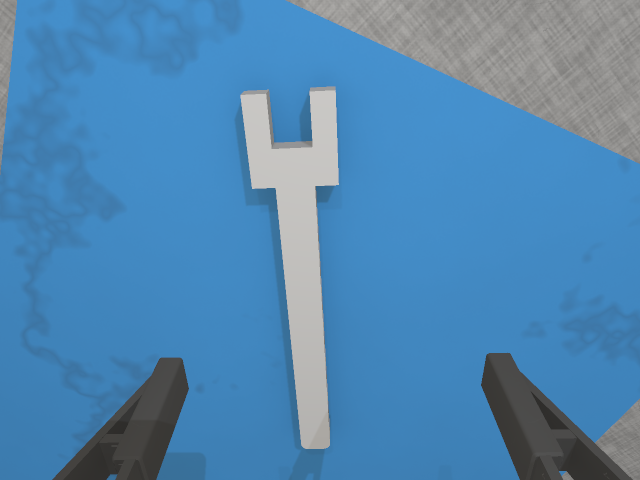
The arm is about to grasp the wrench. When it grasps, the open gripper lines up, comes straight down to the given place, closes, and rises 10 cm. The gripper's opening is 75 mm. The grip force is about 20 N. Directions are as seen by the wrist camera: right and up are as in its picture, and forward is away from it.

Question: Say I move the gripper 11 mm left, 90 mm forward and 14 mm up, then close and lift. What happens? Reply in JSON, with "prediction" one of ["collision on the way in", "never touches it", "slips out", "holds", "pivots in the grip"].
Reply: {"prediction": "holds"}
